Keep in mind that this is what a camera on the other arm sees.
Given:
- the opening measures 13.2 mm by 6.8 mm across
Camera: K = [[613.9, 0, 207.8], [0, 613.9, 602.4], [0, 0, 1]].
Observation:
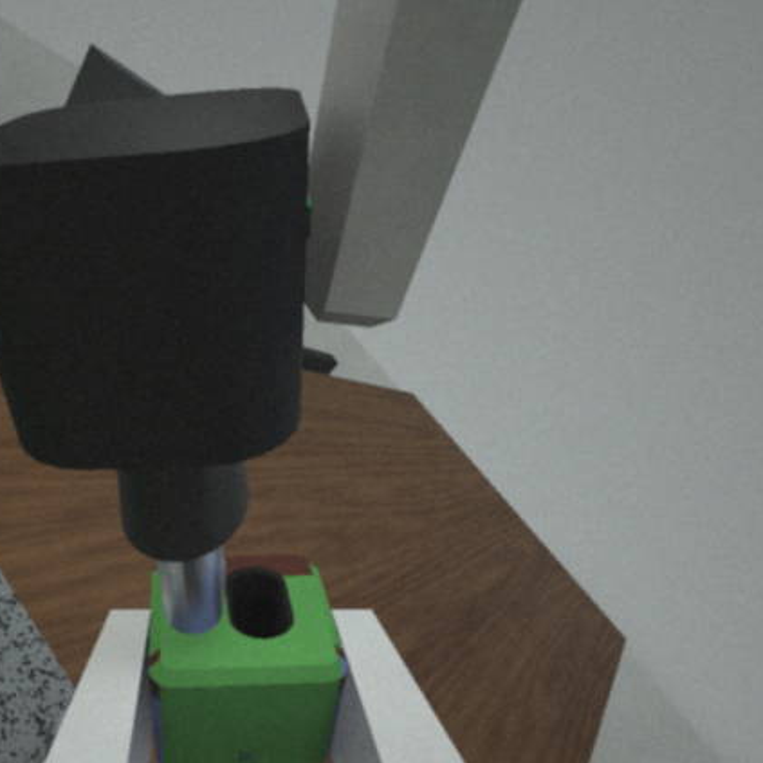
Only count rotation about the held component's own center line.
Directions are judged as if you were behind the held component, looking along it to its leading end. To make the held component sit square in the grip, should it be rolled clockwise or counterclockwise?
Counterclockwise
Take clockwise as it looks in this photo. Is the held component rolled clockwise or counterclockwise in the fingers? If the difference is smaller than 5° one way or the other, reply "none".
Clockwise
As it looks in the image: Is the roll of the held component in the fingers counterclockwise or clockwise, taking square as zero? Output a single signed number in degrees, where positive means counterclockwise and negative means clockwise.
-6.5
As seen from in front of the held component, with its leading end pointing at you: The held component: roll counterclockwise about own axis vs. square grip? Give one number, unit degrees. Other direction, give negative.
6.5
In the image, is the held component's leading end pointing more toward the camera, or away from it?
Away
